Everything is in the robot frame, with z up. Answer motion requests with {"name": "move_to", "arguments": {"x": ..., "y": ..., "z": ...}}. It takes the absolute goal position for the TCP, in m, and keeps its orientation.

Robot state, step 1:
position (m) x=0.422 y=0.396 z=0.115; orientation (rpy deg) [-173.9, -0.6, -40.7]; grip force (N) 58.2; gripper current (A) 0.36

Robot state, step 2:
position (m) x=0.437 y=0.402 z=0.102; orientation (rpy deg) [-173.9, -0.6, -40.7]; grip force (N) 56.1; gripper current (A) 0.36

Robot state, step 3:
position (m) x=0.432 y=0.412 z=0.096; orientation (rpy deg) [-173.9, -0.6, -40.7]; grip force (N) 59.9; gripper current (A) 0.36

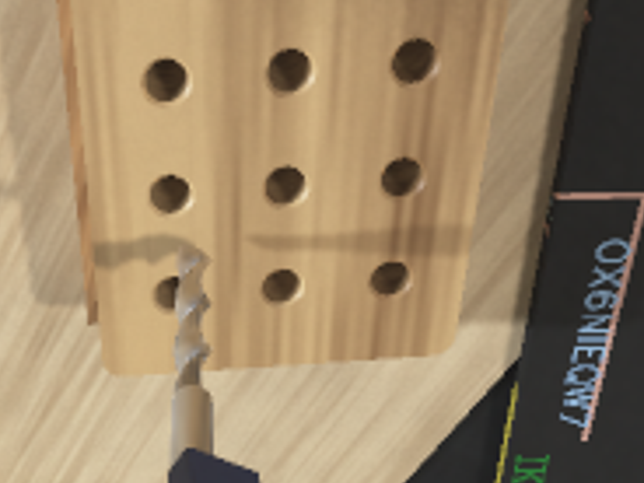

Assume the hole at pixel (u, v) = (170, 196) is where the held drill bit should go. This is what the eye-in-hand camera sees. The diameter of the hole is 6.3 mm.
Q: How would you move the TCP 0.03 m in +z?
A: {"name": "move_to", "arguments": {"x": 0.432, "y": 0.412, "z": 0.126}}
